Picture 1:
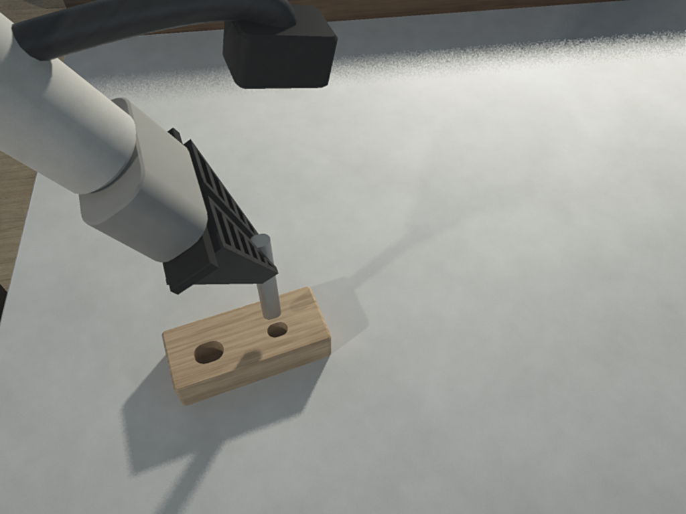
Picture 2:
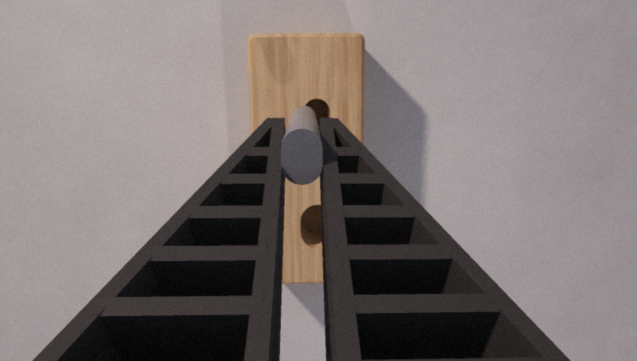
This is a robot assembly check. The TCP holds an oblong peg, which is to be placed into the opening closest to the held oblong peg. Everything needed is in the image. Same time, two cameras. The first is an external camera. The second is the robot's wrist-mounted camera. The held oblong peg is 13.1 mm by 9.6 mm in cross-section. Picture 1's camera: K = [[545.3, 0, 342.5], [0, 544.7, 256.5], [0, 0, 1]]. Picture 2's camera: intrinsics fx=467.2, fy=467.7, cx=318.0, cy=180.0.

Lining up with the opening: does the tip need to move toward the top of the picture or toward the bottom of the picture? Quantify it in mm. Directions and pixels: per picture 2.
up, 1.1 mm
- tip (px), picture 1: (272, 313)
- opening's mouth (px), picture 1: (277, 329)
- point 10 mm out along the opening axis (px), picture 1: (276, 322)
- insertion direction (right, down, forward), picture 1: [-0.02, 0.59, 0.80]
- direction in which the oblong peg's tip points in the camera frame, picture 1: [-0.01, 0.60, 0.80]
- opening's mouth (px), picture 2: (316, 116)
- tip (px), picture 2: (303, 122)
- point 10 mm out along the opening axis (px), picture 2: (317, 118)
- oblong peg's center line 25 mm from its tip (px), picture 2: (303, 129)
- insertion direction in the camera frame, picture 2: [-0.03, -0.22, 0.97]
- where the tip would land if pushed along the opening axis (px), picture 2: (303, 118)
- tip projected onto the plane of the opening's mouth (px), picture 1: (273, 323)
